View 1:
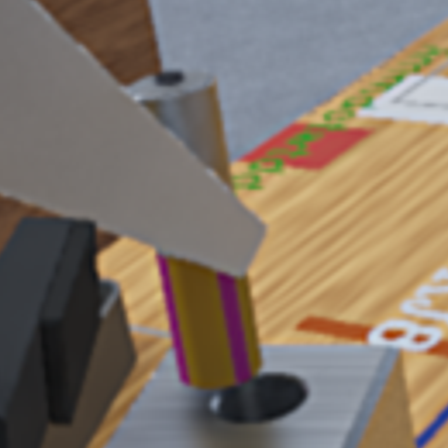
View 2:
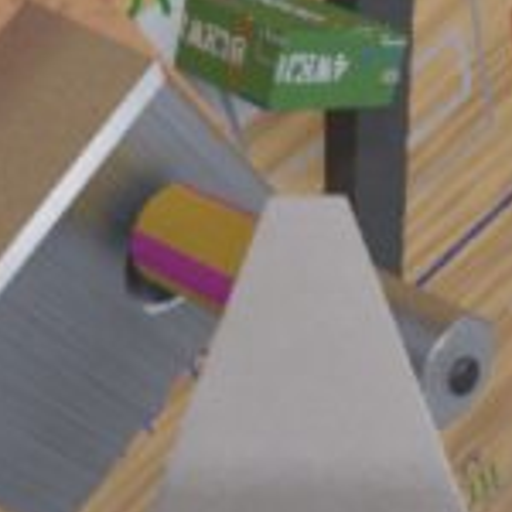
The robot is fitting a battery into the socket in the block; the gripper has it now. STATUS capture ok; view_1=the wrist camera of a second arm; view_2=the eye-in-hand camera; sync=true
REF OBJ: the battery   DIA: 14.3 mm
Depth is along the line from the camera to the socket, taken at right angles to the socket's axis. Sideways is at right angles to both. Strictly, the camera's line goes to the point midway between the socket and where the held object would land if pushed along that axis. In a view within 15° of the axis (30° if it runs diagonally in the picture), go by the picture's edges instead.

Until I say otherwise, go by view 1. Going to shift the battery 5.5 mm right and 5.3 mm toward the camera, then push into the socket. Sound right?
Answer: Not yet. Swing the battery's rear end 4 deg toward the camera, pivoting on its tip. Then make that move, and push it straight in.
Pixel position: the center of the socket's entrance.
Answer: [261, 397]
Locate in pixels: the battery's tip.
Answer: [221, 371]
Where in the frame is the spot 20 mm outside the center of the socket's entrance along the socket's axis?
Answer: [239, 290]
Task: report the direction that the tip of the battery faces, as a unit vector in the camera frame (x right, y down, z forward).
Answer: [0.13, 0.91, 0.39]
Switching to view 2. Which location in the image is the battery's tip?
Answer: [170, 231]
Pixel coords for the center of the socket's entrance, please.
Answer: [169, 260]
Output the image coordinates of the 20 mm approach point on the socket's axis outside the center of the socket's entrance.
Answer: [262, 319]
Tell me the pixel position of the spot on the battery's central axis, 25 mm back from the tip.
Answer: [301, 296]
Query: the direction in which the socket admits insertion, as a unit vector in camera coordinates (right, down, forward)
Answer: [-0.69, -0.38, 0.62]
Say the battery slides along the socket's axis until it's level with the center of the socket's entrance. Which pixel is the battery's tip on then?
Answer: [154, 222]
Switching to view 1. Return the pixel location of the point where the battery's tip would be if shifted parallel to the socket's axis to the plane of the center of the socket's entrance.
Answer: [225, 389]
